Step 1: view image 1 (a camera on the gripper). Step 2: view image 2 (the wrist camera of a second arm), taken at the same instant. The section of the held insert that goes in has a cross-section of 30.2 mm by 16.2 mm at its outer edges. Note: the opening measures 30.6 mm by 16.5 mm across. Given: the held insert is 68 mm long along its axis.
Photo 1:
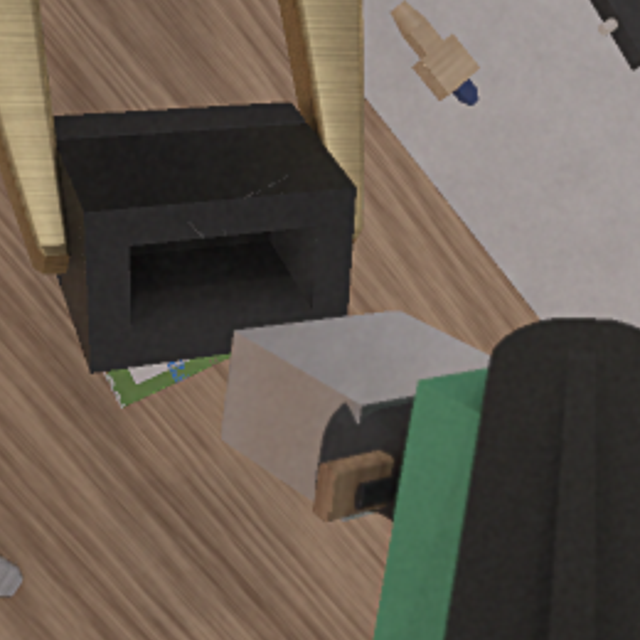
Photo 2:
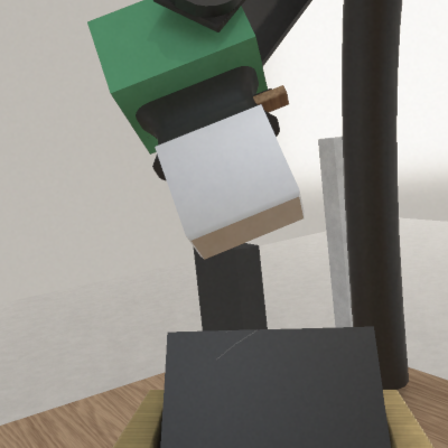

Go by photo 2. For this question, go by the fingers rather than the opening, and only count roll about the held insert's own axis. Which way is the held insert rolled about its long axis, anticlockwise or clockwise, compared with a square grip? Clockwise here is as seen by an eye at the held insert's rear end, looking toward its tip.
clockwise
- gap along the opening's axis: 32 mm
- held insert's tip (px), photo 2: [250, 229]
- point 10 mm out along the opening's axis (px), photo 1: [242, 310]
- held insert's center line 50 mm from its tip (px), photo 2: [190, 80]

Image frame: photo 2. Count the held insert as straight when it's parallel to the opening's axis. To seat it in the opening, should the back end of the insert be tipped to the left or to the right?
right

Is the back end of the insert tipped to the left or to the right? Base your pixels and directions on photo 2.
left
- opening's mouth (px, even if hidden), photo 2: [269, 354]
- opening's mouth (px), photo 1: [225, 279]
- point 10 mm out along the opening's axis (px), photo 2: [267, 314]
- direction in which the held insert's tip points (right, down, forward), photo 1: [-0.73, -0.31, 0.61]
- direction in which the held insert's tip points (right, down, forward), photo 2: [0.36, 0.83, -0.43]

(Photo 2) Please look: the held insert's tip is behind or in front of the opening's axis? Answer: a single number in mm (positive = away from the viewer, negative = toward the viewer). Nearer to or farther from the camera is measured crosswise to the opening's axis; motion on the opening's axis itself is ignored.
-3

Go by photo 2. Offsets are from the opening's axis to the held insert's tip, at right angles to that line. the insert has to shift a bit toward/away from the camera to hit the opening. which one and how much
away, 3 mm
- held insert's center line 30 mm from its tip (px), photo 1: [446, 448]
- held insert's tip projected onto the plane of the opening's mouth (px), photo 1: [248, 263]

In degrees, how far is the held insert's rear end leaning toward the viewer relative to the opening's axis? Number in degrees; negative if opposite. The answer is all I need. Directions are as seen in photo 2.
8

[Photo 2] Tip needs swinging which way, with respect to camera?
Toward the camera.
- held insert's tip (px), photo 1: [309, 369]

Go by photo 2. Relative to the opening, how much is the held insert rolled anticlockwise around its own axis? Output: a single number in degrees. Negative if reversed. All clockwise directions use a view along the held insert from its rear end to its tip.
-11
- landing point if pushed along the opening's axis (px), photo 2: [252, 350]
